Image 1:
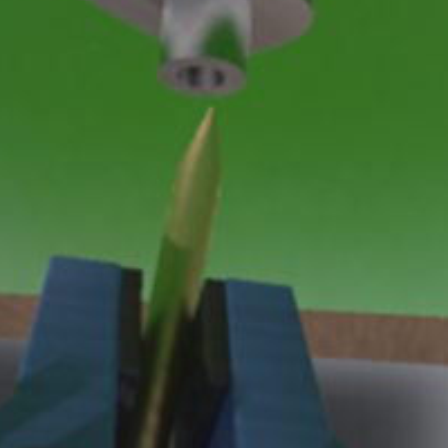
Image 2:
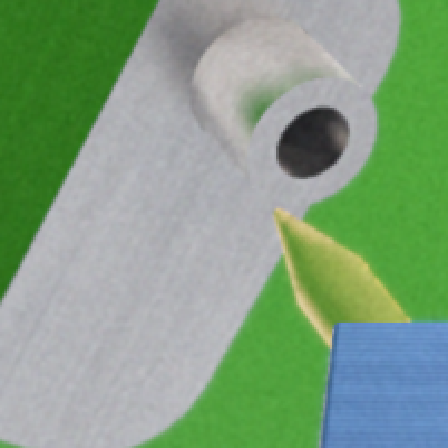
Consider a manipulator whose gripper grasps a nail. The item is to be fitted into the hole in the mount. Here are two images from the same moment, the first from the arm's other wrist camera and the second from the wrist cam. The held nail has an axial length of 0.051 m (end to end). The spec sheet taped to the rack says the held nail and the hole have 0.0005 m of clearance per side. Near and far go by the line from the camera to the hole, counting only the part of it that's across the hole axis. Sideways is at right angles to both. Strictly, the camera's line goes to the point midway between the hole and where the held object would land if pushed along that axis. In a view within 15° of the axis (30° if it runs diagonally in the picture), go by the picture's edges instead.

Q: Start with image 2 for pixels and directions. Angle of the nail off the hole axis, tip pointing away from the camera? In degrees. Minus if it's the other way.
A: -5
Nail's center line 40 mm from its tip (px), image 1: (147, 426)
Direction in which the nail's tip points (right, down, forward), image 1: [0.20, -0.94, 0.29]
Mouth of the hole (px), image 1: (201, 77)
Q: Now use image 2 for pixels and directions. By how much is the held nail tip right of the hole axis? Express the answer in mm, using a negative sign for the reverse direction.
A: -5.7
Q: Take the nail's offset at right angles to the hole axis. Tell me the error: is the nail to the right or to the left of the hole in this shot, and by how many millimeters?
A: To the left, 5.7 millimeters
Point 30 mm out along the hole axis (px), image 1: (181, 296)
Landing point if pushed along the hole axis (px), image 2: (234, 162)
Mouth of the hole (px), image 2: (313, 143)
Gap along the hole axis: 7.4 mm
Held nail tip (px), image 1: (213, 109)
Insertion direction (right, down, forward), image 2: [-0.53, -0.56, 0.63]
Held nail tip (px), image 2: (277, 212)
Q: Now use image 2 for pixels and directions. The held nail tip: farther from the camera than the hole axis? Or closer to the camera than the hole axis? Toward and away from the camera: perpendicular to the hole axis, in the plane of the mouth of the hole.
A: Closer
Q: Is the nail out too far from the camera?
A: No
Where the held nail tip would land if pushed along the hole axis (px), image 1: (217, 55)
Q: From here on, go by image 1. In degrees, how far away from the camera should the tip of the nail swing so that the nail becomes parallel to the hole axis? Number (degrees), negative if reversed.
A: -1
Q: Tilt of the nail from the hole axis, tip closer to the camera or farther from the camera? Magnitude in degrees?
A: Farther, 1°
